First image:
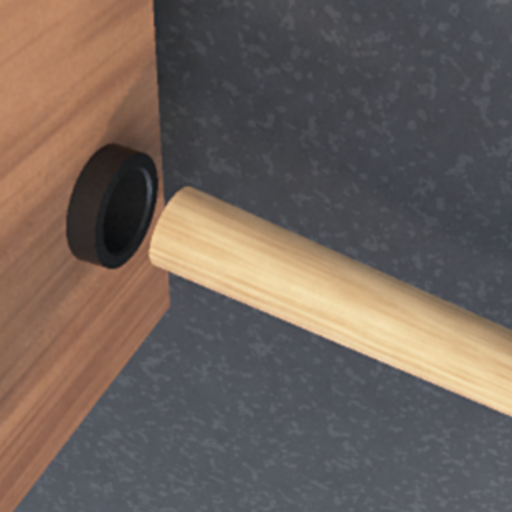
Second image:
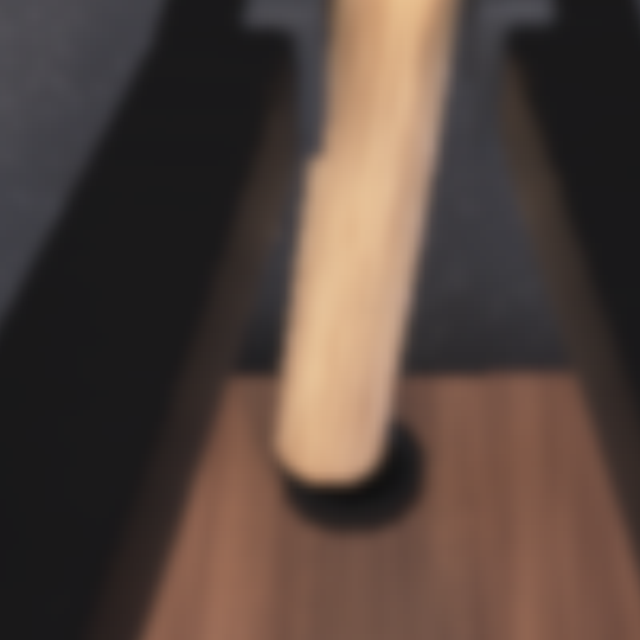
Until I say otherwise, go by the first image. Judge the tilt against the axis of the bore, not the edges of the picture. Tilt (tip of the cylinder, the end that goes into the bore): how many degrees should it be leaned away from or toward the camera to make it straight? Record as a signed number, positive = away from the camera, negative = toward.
3°
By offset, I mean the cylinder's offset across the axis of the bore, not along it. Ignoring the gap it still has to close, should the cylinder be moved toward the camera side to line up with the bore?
No
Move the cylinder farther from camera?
Yes
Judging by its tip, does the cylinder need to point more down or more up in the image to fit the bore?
down
